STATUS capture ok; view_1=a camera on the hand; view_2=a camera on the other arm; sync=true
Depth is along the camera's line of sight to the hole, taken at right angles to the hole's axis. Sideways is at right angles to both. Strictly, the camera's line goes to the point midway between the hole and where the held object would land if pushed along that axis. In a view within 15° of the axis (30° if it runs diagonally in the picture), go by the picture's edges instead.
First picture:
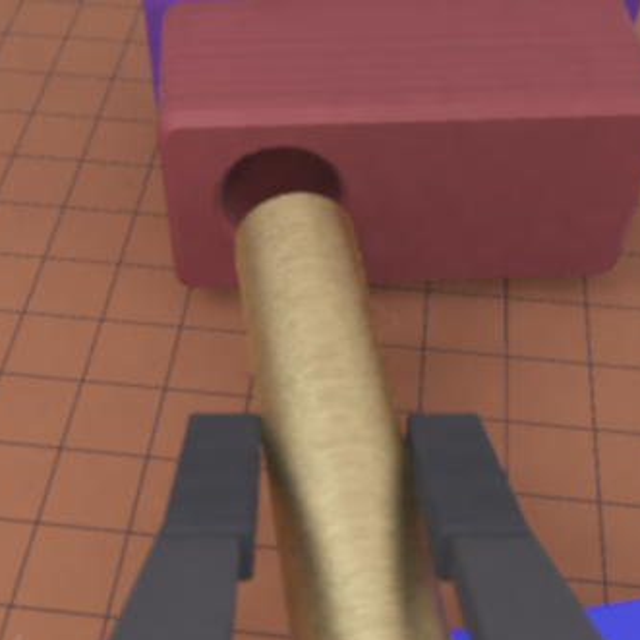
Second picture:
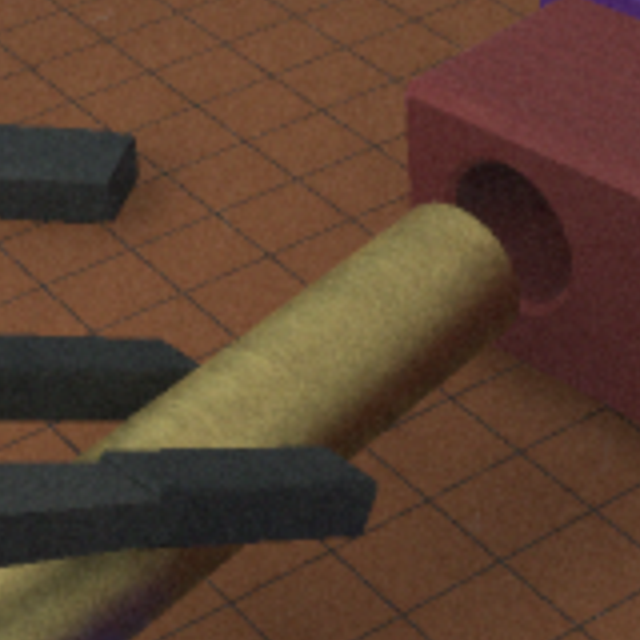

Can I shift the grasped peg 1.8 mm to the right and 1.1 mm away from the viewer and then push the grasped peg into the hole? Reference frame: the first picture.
No. That move goes the wrong way. Tilt the grasped peg's tail end 5° to the left, pivoting on its tip. Shift the grasped peg 1.8 mm to the left and 1.1 mm away from the viewer. Then push it straight in.
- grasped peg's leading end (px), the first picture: [294, 241]
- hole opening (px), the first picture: [281, 202]
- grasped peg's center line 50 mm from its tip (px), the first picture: [343, 496]
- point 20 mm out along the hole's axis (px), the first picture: [286, 285]
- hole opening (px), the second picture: [506, 236]
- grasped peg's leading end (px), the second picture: [459, 270]
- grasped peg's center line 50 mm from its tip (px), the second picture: [191, 478]
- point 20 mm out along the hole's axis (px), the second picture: [401, 303]
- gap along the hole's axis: 11.1 mm
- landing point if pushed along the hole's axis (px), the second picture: [516, 233]
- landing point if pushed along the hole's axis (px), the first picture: [291, 196]
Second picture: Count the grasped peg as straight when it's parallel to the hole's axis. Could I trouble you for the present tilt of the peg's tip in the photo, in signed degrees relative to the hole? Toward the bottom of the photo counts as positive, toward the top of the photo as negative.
-4°
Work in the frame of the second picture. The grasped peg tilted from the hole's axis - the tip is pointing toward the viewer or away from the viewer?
away
